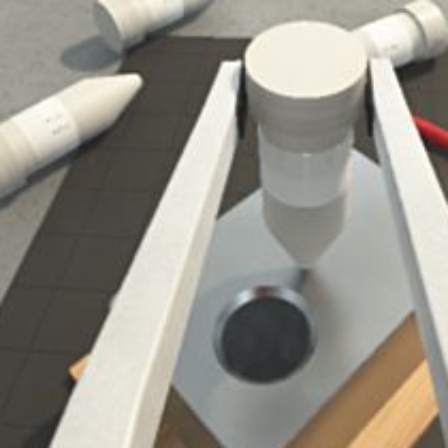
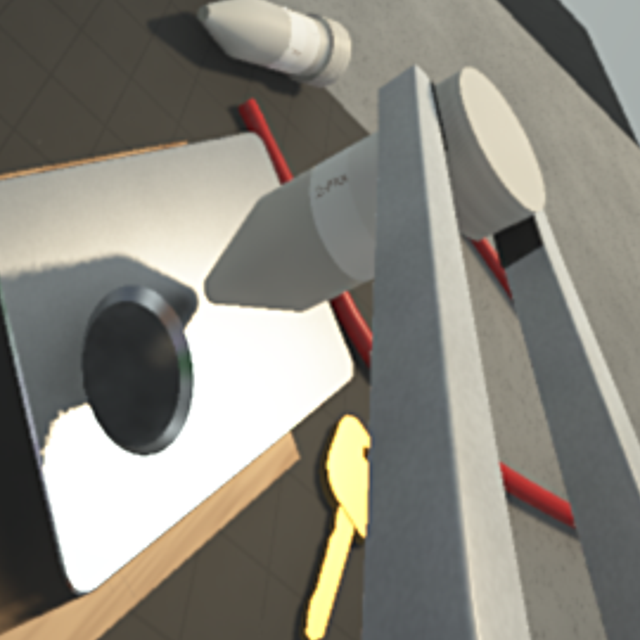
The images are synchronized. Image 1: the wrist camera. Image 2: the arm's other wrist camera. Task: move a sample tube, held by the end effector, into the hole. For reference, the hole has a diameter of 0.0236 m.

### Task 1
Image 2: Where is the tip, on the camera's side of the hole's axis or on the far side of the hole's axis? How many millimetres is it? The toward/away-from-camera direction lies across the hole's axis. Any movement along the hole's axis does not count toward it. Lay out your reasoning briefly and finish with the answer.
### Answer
Image 2: tip at [211, 290], hole at [141, 365]
Image 1: tip at [305, 260], hole at [265, 332]
Let g be the gap along the axis, d the offset away from image 2's camera, and s the offset downward in image 2
s ≈ -5.4 mm
In image 2 it looks 17.1 mm out along the axis: 0.72 g + 0.7 d + 0.01 s = 17.1
In image 1 it looks 13.2 mm across the axis (right is positive): 0.78 d + 0.62 s = 13.2
Solving: g = 3.2 mm, d = 21.2 mm
Answer: 21.2 mm to the far side
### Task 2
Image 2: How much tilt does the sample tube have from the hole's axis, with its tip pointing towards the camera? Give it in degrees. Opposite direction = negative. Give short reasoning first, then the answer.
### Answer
If it were straight, the sample tube would be seen about 51° from end-on
It's seen about 52° from end-on
Its rear end leans 52 - 51 = 1° away from the camera, so its tip points towards the camera
Answer: 1
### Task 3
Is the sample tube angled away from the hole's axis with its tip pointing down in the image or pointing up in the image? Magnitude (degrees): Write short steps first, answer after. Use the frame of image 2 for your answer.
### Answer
Tip at [211, 290]
50 mm back along its center line: [405, 187]
If it were straight, that would be at [399, 180]
The difference has a component of 8.8 px down in the image
At about 5.66 px/mm, that's 8.8 / 5.66 = 1.6 mm
Its rear end leans asin(1.6 / 50) = 2° that way, so its tip points up in the image
Answer: 2° up
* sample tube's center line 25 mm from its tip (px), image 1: [305, 199]
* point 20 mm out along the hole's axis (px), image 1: [260, 284]
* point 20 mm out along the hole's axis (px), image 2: [220, 320]
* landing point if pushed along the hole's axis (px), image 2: [199, 297]
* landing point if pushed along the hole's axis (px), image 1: [306, 268]
